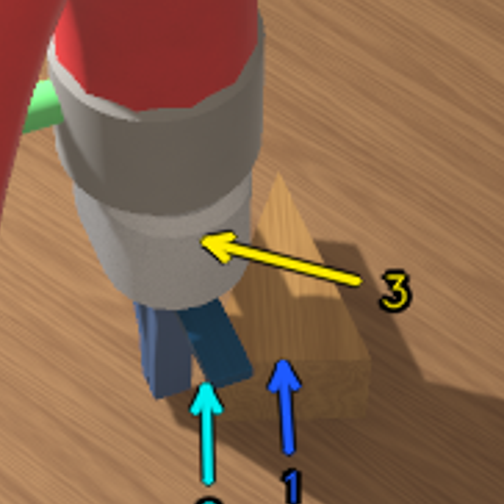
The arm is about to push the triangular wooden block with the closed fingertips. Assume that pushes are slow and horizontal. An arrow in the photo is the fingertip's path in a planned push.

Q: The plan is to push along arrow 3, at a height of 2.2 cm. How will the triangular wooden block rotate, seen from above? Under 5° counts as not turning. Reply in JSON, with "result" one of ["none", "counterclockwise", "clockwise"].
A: {"result": "counterclockwise"}
